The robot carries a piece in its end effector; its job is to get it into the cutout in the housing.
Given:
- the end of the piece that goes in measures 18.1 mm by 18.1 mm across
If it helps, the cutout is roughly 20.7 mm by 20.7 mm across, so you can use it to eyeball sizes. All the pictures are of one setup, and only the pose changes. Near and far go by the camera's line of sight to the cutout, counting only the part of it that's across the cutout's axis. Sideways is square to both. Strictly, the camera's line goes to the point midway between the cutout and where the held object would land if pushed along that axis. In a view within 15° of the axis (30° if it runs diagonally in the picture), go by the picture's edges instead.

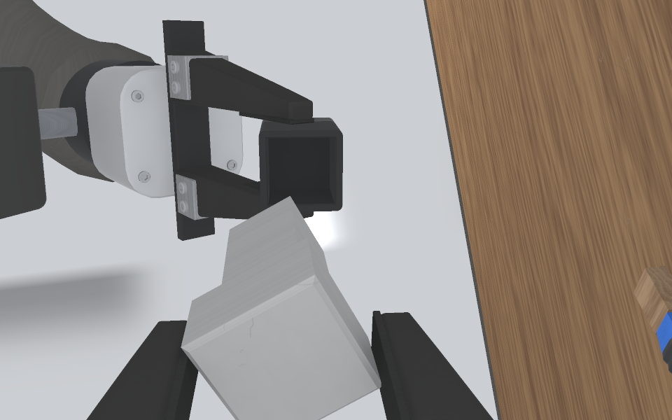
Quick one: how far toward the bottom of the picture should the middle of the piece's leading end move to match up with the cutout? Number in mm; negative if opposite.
-13
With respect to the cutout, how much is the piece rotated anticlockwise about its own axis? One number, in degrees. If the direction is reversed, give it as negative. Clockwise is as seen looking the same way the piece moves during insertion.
+29
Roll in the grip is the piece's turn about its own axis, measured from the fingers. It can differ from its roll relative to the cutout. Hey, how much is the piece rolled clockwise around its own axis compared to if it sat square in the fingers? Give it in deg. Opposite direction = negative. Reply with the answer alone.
-29
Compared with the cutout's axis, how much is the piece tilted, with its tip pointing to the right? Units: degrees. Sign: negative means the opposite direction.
-2
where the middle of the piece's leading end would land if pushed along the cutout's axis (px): (277, 211)

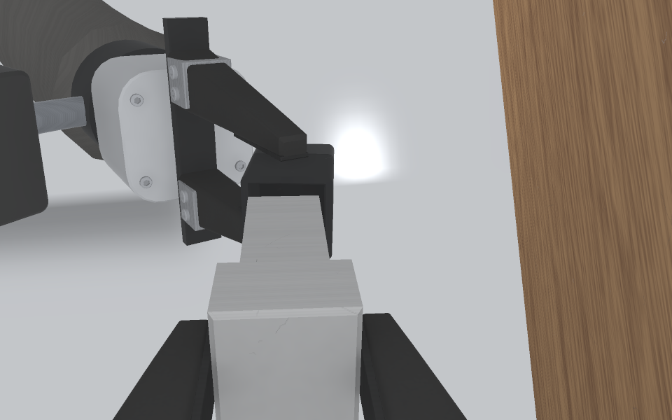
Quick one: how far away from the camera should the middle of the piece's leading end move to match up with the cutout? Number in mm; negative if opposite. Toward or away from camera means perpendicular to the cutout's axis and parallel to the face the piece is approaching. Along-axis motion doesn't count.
+2
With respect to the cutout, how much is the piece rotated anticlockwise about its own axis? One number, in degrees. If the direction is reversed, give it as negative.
0
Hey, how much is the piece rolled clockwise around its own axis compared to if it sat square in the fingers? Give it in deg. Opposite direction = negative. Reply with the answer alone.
0
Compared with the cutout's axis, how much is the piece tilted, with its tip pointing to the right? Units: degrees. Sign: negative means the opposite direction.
-6
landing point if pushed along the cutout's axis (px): (287, 211)

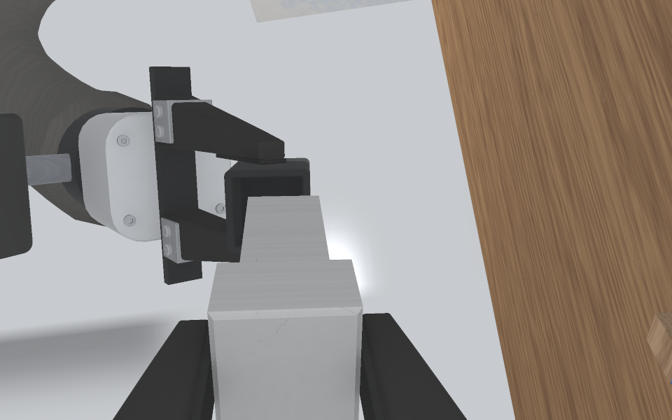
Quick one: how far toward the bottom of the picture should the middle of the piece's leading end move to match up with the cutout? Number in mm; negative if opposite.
0
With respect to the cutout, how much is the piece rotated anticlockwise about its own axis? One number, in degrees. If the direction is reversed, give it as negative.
-1
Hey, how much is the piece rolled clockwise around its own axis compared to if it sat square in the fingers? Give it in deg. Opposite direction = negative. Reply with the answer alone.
0
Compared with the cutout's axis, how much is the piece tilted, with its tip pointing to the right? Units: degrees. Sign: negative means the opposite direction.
-3
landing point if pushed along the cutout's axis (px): (287, 211)

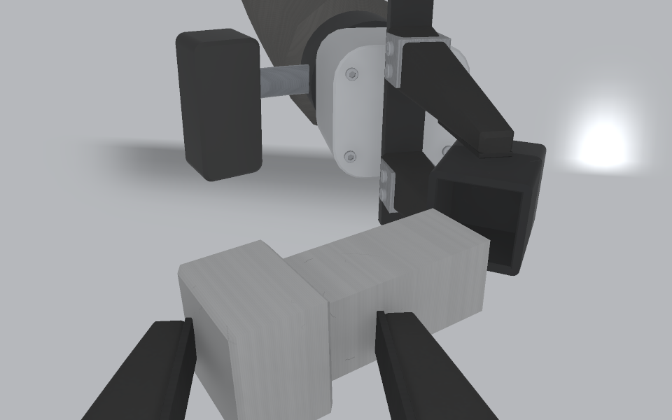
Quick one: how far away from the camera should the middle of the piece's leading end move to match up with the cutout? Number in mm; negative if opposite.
0
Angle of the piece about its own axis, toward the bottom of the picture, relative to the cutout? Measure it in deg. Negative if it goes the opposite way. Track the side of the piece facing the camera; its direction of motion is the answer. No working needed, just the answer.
0
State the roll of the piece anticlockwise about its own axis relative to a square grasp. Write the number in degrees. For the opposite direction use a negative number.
+5
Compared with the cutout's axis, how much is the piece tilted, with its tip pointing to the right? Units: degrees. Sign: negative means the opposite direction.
+31
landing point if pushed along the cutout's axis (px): (474, 223)

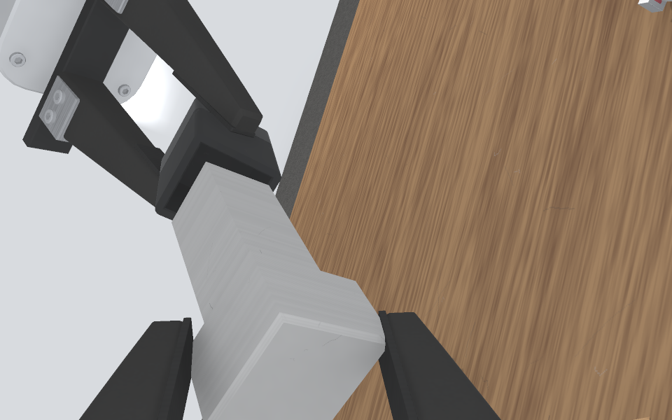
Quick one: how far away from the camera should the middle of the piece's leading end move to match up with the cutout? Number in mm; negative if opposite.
+2
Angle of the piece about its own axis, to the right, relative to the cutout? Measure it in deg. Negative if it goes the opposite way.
0
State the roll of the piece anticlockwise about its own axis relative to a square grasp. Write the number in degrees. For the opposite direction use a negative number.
-33
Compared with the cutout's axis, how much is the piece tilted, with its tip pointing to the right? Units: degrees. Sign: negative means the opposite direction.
-11
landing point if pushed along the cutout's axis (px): (219, 186)

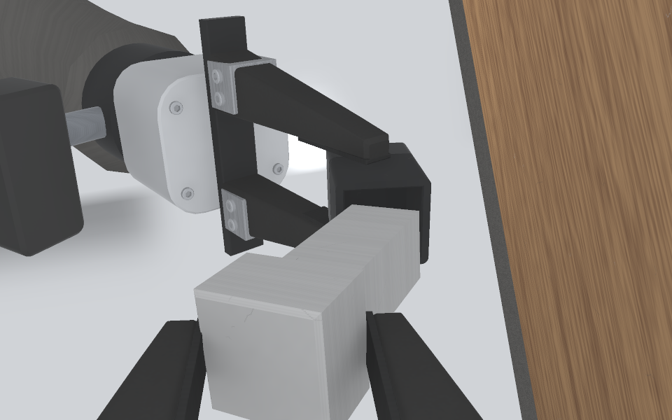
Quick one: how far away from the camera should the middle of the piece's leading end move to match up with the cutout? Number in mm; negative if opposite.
0
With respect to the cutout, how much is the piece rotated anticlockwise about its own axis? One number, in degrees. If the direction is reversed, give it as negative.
+3
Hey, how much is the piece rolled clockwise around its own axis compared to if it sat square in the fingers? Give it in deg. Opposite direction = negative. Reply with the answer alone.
-5
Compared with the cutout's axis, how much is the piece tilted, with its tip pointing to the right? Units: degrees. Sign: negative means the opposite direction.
+28
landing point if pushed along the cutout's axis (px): (380, 227)

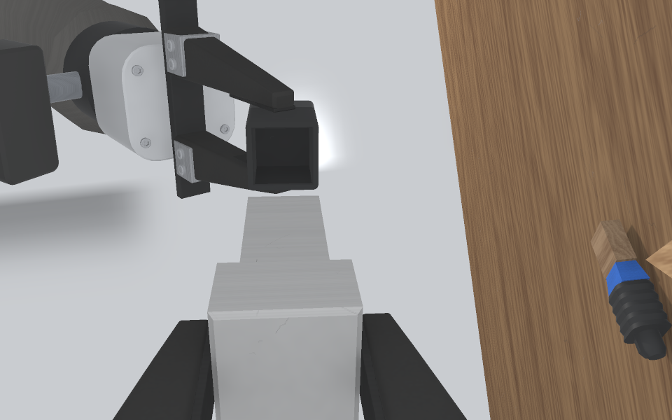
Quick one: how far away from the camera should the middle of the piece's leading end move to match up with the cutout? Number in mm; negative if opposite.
0
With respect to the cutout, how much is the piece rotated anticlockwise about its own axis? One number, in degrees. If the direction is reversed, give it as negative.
0
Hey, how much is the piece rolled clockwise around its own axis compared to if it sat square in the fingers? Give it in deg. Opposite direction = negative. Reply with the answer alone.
0
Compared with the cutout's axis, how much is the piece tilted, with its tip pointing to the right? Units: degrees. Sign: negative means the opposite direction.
0
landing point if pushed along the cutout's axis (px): (282, 156)

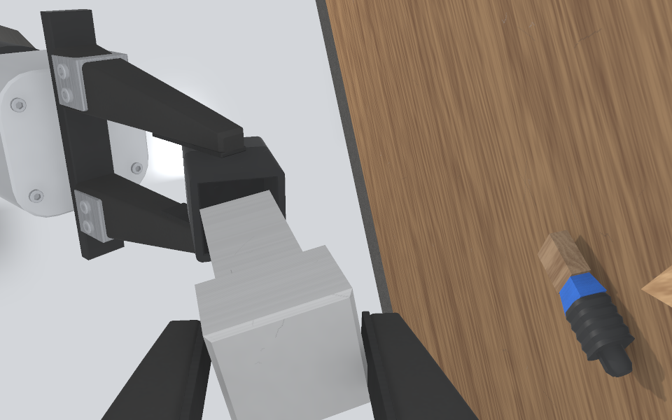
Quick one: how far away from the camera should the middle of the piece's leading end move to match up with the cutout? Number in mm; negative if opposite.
0
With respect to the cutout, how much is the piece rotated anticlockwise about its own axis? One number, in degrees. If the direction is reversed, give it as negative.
+11
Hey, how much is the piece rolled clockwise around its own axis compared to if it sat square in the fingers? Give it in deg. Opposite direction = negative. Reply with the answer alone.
-11
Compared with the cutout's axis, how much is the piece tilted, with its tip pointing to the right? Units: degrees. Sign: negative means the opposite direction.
0
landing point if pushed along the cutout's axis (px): (238, 216)
